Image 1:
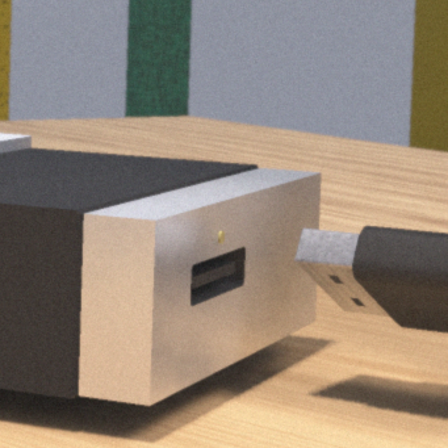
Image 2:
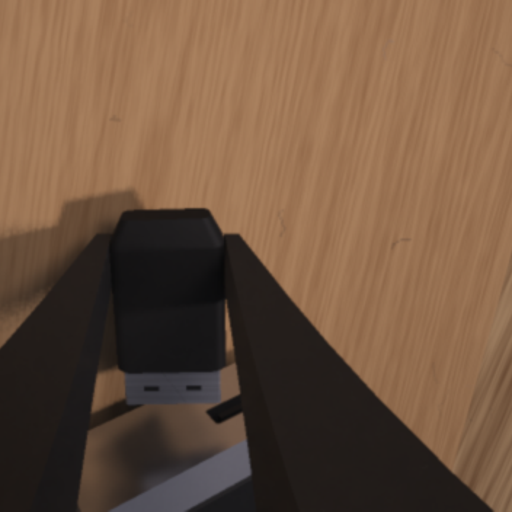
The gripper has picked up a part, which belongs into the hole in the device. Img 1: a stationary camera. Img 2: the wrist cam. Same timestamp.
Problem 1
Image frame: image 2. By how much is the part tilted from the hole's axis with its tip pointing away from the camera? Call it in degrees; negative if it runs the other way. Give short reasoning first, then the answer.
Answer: Tip at (173, 397)
30 mm back along its center line: (168, 288)
If it were straight, that would be at (155, 292)
The difference has a component of 2.6 px further from the camera
At about 2.14 px/mm, that's 2.6 / 2.14 = 1.2 mm
Its rear end leans asin(1.2 / 30) = 2° that way, so its tip points nearer to the camera
Answer: -2

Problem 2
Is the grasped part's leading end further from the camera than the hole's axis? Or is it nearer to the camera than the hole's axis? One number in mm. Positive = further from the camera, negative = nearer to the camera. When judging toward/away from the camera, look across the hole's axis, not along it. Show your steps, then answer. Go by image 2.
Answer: Image 2: tip at (173, 397), hole at (249, 398)
Image 1: tip at (323, 270), hole at (218, 275)
Let g be the gap along the axis, d the offset away from image 2's camera, and s the offset to the right in image 2
s ≈ -19.2 mm
In image 2 it looks 2.2 mm out along the axis: 0.77 g + 0.63 d + 0.04 s = 2.2
In image 1 it looks -2.6 mm across the axis (down is positive): 0.97 d - 0.26 s = -2.6
Solving: g = 10.3 mm, d = -7.8 mm
Answer: -7.8

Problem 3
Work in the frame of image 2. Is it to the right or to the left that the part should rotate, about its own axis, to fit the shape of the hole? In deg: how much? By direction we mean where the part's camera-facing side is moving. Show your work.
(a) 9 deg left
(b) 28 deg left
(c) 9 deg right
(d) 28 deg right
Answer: Across its tip, its midline runs from (126, 397) to (220, 396)
Matched to the hole, that would run from (130, 412) to (213, 382)
So it's rolled about 28° to the left
Answer: d

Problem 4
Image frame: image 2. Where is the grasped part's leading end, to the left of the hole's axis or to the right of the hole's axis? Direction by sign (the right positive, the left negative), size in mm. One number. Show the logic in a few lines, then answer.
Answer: Tip at (173, 397), hole at (249, 398)
Gap along the axis ≈ 10.3 mm
Pushed straight in, it lands at (179, 430)
Its miss has a component of 73.7 px to the left
Scale that way ≈ 3.83 px/mm
Offset = 73.7 / 3.83 = 19.2 mm
Answer: -19.2

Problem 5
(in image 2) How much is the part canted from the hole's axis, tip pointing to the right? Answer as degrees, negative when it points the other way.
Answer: -6

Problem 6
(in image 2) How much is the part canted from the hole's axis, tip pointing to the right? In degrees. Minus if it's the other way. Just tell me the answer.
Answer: -6
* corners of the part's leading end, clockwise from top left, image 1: (302, 226), (352, 279), (344, 312), (293, 261)
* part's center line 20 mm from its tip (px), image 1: (443, 284)
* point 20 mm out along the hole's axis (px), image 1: (345, 288)
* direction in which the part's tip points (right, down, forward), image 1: [-0.81, -0.06, 0.58]
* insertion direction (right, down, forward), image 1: [-0.87, -0.06, 0.48]
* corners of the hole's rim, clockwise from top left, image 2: (204, 411), (278, 375), (292, 387), (216, 425)
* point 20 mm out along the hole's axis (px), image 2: (240, 335)
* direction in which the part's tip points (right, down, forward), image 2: [0.04, 0.96, 0.27]
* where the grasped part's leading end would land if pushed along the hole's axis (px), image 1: (262, 264)

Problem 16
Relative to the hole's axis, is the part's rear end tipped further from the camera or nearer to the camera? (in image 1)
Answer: nearer

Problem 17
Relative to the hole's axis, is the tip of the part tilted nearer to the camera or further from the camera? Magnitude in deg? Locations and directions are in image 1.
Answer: further, 7 deg

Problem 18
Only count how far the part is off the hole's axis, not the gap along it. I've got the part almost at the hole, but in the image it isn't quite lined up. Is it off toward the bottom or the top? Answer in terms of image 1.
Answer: top

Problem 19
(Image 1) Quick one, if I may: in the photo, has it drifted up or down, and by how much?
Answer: Up, 2.5 mm
